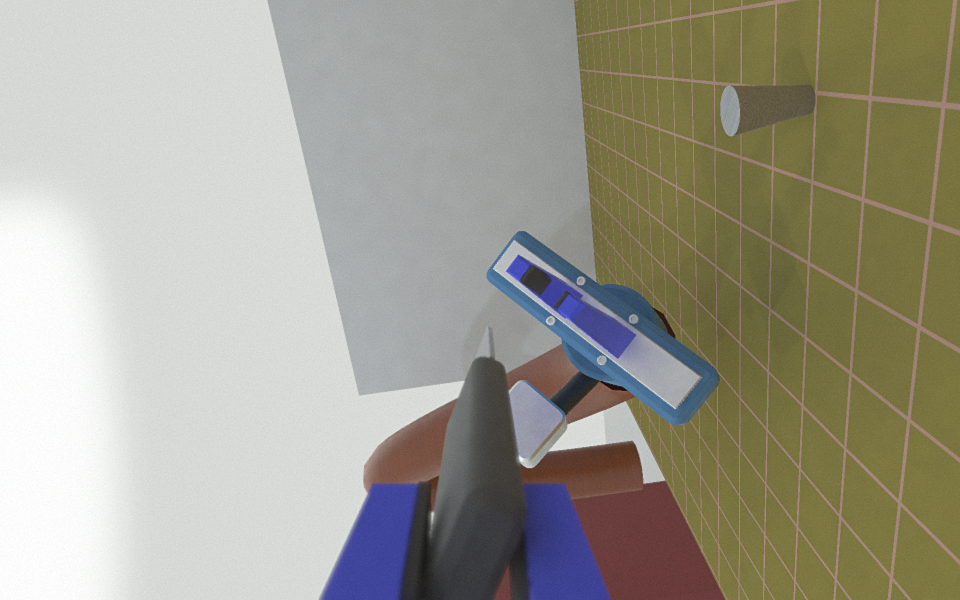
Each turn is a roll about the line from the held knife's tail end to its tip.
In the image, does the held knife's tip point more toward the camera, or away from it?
away
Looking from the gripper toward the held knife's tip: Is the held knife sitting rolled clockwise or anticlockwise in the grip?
clockwise
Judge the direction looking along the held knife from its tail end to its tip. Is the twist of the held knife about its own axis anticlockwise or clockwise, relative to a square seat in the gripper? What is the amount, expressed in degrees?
clockwise, 21°
